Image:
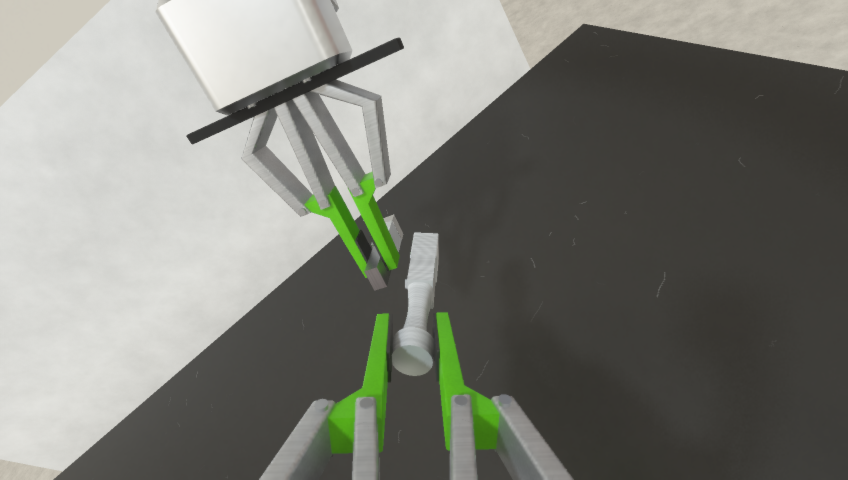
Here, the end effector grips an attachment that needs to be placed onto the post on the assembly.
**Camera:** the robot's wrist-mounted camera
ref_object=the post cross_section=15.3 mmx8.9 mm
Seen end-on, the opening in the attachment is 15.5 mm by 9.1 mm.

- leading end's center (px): (426, 246)
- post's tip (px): (375, 279)
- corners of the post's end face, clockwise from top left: (364, 271), (376, 267), (387, 286), (374, 290)
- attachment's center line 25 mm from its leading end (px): (422, 276)
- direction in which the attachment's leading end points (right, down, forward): [0.09, -0.63, 0.77]
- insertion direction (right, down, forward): [0.06, -0.45, 0.89]
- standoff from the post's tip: 0.31 cm
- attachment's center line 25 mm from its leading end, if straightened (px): (424, 268)
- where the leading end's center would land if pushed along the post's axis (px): (426, 244)
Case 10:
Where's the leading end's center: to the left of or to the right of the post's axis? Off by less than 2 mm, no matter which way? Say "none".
right
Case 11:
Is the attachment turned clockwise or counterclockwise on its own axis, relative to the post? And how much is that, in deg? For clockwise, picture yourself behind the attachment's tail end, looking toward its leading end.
22.2° clockwise
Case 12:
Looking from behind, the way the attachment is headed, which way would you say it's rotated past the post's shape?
Clockwise.
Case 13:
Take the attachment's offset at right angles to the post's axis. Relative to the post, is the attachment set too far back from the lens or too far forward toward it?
Too far forward toward the lens, 32.4 mm.
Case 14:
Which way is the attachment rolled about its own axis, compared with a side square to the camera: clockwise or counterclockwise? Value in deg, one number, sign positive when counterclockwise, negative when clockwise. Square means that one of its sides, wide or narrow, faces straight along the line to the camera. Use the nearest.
+6.4
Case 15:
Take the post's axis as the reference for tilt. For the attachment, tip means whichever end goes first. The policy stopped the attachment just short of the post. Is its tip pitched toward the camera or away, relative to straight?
Its tip is pitched toward the camera.
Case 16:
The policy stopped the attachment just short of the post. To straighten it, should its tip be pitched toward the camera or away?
Its tip should be pitched away from the camera.
